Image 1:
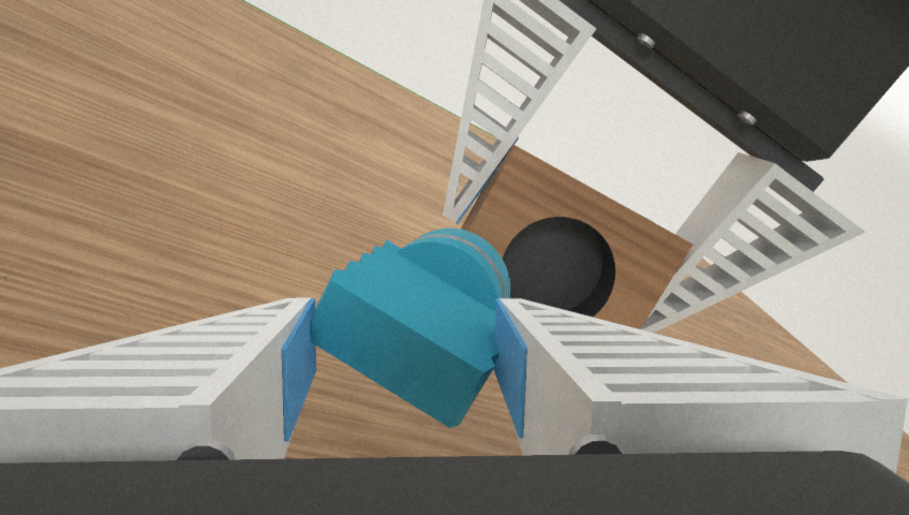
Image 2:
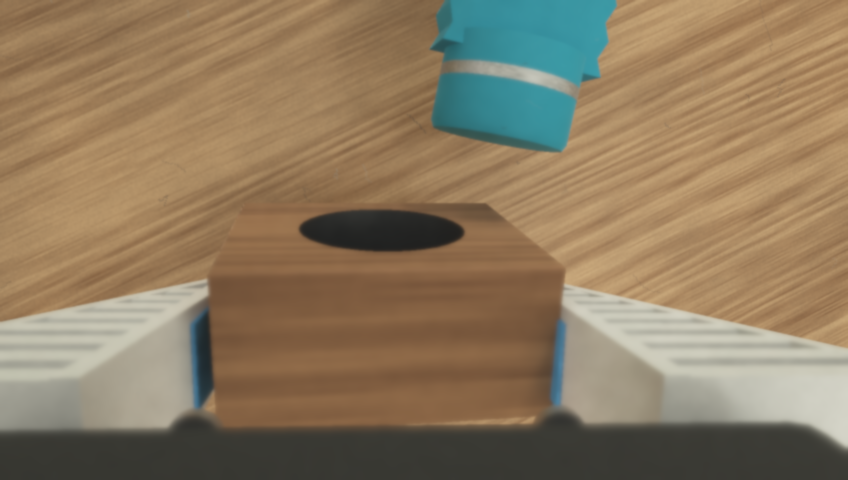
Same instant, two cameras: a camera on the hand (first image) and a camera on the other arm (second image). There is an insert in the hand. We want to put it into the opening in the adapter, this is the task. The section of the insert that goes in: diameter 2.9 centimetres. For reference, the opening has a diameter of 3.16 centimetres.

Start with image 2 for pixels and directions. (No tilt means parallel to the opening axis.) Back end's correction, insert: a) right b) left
b
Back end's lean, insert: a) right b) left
a
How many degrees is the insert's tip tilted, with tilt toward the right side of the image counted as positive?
-9°
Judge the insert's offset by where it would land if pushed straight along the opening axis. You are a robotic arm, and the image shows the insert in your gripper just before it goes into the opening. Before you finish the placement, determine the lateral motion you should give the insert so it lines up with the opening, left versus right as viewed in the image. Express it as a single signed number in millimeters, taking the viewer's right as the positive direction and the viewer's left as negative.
-22.1 mm
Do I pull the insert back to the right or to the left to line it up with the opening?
left
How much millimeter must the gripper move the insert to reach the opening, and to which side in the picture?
22.1 mm to the left
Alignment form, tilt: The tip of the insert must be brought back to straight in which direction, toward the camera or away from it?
The tip must be brought back 10° away from the camera.
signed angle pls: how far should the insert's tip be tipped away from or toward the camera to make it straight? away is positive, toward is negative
+10°
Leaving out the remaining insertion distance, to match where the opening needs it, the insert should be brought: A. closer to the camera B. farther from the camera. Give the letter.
A
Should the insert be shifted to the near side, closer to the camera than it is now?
Yes
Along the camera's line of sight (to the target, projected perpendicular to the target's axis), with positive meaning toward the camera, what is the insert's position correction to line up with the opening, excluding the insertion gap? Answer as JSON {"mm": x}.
{"mm": 17.8}
